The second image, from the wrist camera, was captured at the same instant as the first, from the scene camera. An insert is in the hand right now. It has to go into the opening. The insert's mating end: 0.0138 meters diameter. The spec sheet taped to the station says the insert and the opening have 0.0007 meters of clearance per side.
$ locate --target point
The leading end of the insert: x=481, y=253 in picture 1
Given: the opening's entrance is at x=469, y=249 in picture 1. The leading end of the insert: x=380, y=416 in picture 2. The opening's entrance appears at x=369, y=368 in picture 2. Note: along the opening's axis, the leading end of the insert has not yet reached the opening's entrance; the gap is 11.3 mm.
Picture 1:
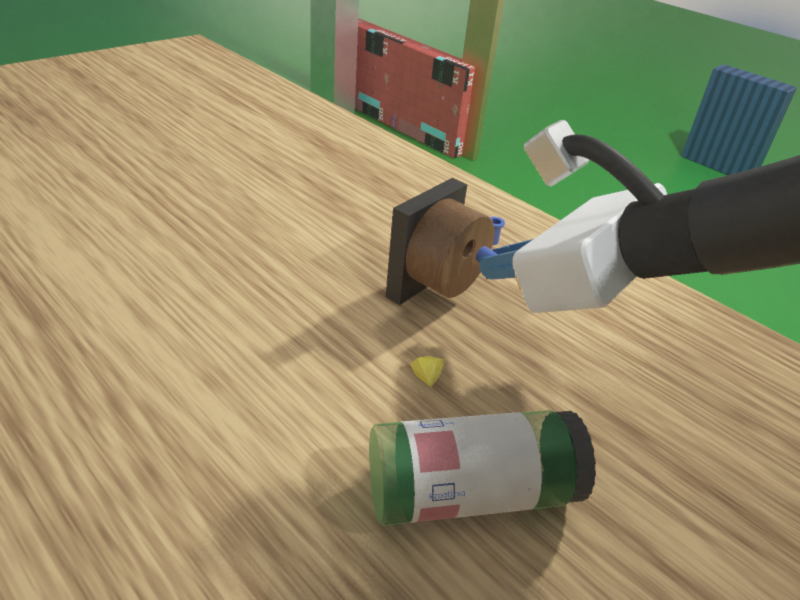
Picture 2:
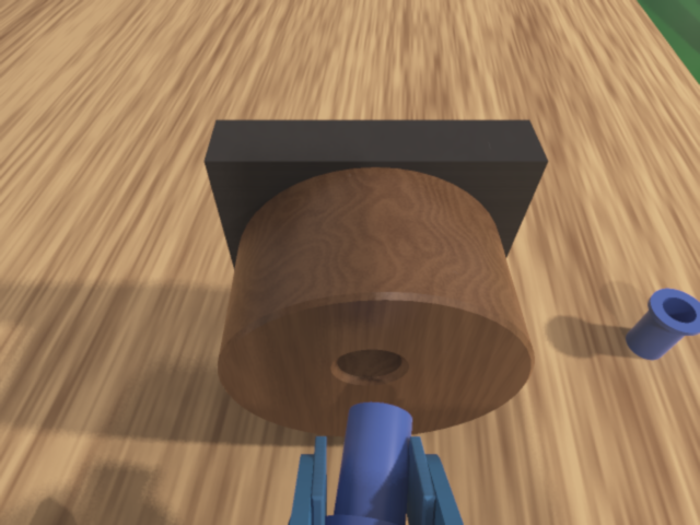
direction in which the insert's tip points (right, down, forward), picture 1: [-0.65, -0.50, 0.57]
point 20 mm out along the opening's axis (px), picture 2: x=373, y=458
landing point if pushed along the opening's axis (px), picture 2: x=377, y=368
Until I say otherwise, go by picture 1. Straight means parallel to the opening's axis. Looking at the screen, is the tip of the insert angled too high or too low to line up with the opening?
Too high
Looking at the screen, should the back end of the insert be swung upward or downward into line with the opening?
upward
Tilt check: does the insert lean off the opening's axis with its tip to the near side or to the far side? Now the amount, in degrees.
far side, 8 deg
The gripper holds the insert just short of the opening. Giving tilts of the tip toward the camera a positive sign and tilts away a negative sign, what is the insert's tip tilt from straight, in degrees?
-8°
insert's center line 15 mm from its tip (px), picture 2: x=372, y=489
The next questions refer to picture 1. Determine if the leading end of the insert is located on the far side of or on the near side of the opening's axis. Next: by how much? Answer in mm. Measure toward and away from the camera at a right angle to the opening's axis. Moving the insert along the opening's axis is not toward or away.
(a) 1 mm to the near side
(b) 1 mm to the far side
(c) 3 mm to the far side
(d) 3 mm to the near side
b
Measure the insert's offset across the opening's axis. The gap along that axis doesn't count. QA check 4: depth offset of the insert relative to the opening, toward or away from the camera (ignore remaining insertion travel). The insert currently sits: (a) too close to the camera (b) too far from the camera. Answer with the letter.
b
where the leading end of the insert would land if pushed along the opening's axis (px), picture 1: x=470, y=248
